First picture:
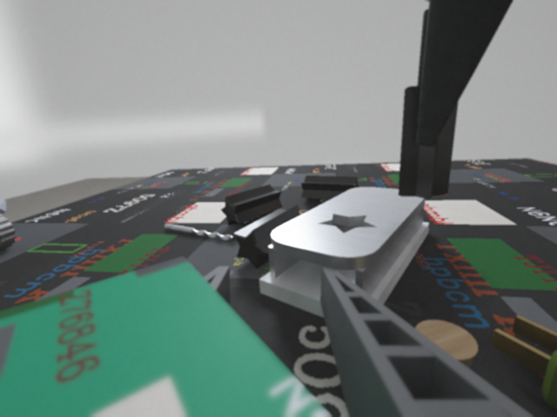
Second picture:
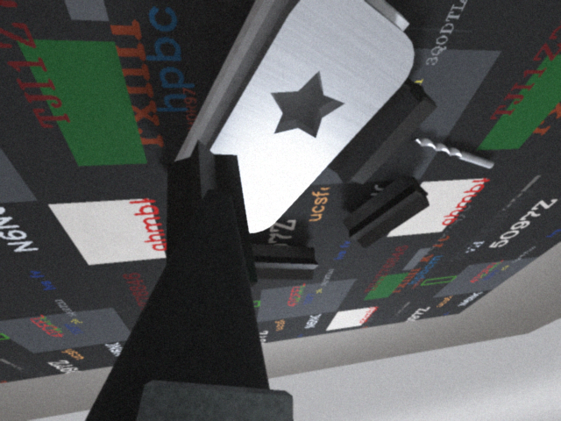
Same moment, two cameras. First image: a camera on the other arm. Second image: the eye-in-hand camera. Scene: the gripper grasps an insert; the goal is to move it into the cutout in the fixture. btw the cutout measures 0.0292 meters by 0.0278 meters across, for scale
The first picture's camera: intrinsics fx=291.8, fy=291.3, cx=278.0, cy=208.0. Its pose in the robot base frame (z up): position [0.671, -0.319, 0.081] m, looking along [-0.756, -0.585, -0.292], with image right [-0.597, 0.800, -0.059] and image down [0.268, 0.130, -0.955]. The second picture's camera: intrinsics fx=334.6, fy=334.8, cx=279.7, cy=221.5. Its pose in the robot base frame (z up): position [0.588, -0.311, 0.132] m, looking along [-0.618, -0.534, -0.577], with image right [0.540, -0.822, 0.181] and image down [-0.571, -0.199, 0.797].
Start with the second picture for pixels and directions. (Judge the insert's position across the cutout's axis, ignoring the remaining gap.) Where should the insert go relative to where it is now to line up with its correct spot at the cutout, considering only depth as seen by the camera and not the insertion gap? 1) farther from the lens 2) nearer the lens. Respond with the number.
2
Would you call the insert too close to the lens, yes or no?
No
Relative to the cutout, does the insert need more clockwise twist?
Yes.
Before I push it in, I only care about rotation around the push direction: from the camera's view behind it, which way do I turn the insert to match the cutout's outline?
Clockwise
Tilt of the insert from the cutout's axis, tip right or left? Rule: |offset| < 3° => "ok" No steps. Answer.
ok
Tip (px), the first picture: (419, 194)
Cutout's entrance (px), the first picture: (347, 222)
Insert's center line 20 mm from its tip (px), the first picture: (422, 155)
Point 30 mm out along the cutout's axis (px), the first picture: (347, 162)
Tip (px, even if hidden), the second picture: (204, 165)
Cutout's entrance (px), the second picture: (305, 109)
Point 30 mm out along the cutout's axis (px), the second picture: (326, 166)
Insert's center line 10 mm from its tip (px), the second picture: (206, 185)
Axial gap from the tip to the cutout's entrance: 9.9 mm
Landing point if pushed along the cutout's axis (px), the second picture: (203, 147)
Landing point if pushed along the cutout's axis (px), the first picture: (418, 212)
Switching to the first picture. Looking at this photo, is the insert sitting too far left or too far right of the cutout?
It's sitting too far right.
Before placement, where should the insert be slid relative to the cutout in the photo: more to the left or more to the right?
It should be slid more to the left.
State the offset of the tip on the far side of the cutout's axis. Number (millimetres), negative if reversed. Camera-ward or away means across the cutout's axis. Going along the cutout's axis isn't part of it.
22.3
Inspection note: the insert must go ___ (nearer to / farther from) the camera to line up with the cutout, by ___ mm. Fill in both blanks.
Nearer to, 22.3 mm
